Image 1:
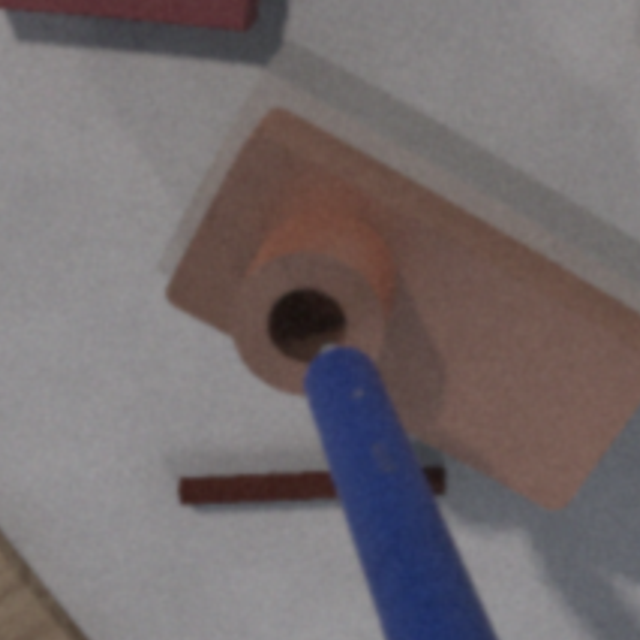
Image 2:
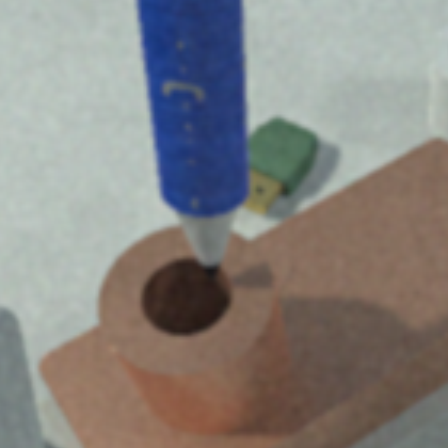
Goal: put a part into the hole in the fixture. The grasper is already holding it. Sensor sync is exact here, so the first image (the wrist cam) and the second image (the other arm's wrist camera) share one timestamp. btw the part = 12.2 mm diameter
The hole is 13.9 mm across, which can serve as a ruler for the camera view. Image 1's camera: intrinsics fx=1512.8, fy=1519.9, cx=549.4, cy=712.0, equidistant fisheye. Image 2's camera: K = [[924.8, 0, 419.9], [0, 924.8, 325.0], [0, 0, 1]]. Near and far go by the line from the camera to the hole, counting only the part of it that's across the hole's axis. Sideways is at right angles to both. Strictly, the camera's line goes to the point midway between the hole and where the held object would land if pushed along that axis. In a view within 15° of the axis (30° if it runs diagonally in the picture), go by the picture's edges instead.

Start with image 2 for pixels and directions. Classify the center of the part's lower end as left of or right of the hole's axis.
right
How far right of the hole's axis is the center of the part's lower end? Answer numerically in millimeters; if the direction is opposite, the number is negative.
4.5
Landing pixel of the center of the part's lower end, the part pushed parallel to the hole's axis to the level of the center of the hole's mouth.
(214, 283)
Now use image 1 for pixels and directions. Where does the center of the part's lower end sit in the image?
(327, 344)
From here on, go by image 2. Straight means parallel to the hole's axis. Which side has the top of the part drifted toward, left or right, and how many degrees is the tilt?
Right, 10°
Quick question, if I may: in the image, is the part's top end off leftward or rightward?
It is off 10° rightward.
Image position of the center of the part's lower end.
(212, 277)
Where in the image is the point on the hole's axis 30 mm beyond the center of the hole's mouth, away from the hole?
(137, 174)
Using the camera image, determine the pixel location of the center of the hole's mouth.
(186, 295)
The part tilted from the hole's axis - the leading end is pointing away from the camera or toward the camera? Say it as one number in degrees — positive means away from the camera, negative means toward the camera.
-11
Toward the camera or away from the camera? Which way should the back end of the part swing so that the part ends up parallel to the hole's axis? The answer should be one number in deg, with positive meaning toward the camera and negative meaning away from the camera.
11
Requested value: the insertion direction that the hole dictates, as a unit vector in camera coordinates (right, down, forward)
[-0.02, 0.47, 0.88]
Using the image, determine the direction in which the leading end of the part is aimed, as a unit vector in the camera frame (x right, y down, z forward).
[-0.11, 0.67, 0.73]
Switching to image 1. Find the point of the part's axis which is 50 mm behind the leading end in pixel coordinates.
(374, 468)
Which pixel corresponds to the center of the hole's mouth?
(306, 325)
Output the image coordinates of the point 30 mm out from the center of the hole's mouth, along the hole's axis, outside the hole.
(279, 397)
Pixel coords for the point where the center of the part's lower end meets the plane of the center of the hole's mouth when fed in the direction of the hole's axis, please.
(328, 340)
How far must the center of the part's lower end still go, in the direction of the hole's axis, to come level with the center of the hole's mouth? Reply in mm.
1.8 mm
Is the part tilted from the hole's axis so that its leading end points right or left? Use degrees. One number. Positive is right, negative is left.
-14
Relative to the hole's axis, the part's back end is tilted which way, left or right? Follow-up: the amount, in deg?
right, 14°
